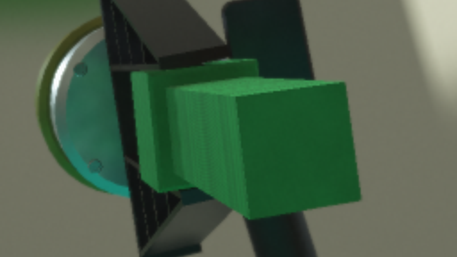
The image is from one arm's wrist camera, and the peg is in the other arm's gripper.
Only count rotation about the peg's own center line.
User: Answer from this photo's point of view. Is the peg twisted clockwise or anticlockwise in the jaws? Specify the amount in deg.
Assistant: Clockwise, 4°
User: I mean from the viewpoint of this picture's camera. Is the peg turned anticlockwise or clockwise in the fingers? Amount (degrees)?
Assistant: Clockwise, 4°
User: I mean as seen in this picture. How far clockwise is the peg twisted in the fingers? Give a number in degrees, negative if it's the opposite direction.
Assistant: 4
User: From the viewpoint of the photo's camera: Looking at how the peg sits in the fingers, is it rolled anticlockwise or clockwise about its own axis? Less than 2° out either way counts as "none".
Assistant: Clockwise
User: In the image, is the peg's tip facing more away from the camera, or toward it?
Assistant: Toward
